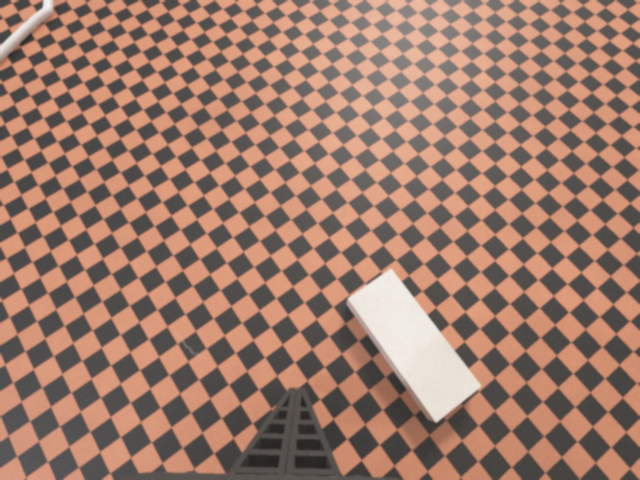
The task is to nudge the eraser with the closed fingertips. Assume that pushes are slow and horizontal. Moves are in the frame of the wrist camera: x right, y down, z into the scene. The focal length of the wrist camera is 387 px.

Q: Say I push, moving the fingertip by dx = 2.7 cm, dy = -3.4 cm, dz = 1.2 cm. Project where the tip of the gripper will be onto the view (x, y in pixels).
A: (365, 295)

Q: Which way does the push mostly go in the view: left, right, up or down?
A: up

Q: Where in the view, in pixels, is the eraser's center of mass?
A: (408, 341)

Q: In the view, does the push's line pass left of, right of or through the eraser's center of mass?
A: Left of it

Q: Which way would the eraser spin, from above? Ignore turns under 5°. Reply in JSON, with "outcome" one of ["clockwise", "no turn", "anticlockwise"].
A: {"outcome": "clockwise"}

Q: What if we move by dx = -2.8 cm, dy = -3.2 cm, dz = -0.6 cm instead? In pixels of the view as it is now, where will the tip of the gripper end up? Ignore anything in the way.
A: (215, 309)
